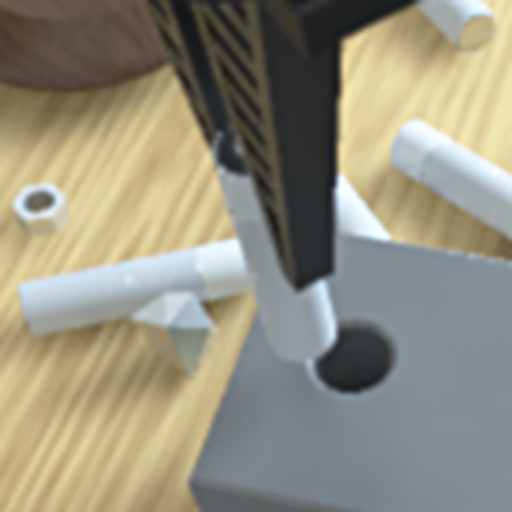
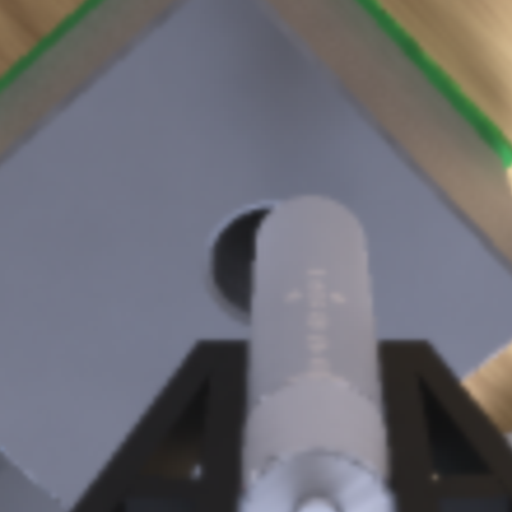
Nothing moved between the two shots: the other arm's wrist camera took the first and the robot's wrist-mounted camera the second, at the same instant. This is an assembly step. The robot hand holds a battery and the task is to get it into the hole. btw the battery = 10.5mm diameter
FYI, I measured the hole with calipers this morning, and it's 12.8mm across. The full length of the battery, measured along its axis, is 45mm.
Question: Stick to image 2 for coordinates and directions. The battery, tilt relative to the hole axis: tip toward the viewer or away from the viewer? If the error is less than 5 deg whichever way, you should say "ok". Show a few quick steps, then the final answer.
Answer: If it were straight, the battery would be seen about 25° from end-on
It's seen about 25° from end-on
Its rear end leans 25 - 25 = 0°
Answer: ok
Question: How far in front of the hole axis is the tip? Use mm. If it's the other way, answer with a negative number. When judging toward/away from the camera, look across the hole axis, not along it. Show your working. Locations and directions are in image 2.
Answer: Image 2: tip at (310,244), hole at (273,267)
Image 1: tip at (302,335), hole at (352,357)
Let g be the gap along the axis, d the offset away from image 2's camera, and s the offset to the right in image 2
s ≈ 3.7 mm
In image 2 it looks -2.4 mm out along the axis: 0.44 g + 0.9 d - 0.03 s = -2.4
In image 1 it looks -6.7 mm across the axis (right is positive): 0.95 d - 0.32 s = -6.7
Solving: g = 6.7 mm, d = -5.8 mm
Answer: 5.8
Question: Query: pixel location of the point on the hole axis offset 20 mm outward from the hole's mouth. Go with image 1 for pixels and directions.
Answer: (333,282)
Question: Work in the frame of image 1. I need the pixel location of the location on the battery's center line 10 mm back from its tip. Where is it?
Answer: (291,297)
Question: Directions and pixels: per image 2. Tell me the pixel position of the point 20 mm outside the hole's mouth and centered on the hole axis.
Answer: (269,364)
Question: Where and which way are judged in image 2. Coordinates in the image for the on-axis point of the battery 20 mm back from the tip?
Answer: (312,344)
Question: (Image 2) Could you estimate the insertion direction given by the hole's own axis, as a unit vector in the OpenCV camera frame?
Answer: [-0.04, -0.20, 0.98]
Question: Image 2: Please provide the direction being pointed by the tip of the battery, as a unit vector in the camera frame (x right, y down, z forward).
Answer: [-0.04, -0.20, 0.98]
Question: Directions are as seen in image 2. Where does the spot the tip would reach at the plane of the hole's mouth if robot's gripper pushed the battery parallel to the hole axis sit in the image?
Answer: (310,216)
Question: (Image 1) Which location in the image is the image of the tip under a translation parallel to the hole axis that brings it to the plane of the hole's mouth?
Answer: (308,358)
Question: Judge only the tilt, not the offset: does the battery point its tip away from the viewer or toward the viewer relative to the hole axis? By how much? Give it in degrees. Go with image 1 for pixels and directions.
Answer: 0 deg
